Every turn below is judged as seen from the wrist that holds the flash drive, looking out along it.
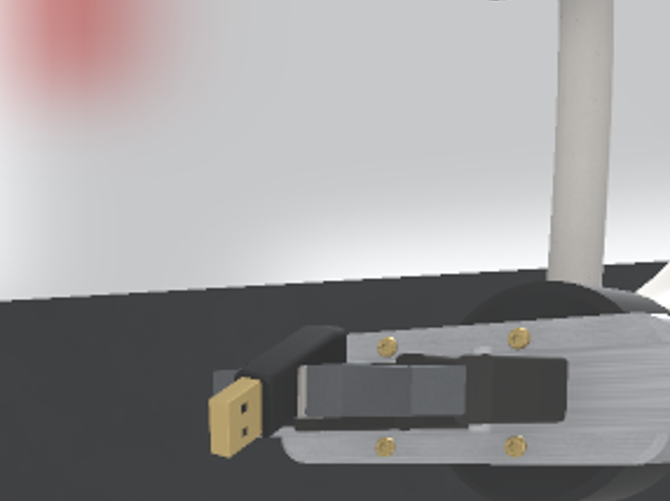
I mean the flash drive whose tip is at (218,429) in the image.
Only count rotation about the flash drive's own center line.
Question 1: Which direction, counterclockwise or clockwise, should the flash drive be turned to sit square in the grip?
Clockwise
